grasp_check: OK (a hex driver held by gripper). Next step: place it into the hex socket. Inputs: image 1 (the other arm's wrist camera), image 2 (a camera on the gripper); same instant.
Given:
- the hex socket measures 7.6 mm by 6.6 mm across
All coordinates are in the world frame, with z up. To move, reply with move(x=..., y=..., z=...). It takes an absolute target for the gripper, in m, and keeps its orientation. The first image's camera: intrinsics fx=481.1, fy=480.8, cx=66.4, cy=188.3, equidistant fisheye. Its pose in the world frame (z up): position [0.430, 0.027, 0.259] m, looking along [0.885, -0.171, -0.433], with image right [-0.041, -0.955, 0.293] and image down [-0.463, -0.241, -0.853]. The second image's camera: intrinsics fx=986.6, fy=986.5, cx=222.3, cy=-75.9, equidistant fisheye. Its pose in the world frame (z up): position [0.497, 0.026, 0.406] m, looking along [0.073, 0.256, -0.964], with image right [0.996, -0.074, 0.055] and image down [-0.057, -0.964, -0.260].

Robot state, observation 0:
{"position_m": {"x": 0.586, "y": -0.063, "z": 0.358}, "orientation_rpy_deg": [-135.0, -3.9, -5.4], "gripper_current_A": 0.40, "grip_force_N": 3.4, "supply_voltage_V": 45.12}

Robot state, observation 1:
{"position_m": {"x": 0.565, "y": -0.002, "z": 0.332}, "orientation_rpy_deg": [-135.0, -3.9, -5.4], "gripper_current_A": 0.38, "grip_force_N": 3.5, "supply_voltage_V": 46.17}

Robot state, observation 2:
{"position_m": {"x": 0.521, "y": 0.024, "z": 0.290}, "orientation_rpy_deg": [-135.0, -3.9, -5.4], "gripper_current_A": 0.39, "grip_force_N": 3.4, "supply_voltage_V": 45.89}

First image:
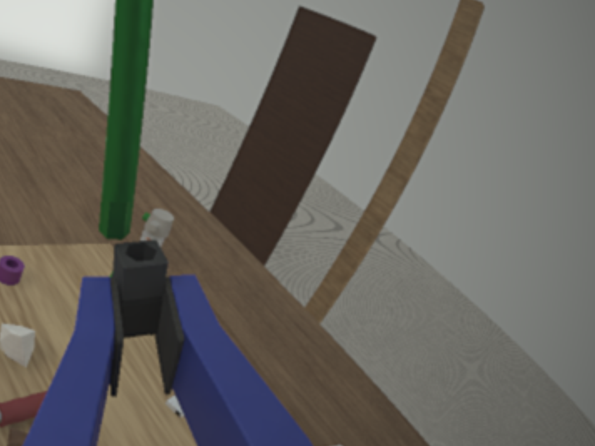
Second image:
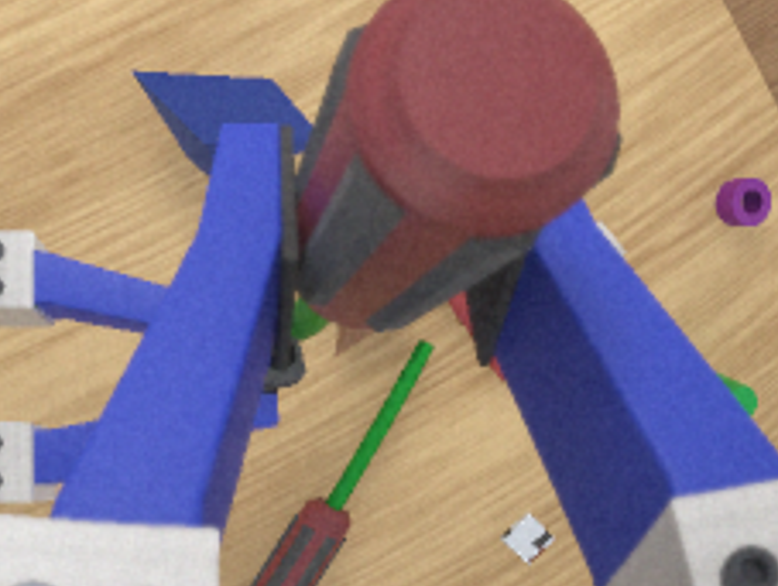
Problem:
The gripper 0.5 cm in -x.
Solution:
move(x=0.516, y=0.024, z=0.290)
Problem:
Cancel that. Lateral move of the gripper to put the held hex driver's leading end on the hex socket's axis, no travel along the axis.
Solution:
move(x=0.516, y=0.019, z=0.292)
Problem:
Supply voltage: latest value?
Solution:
45.89 V
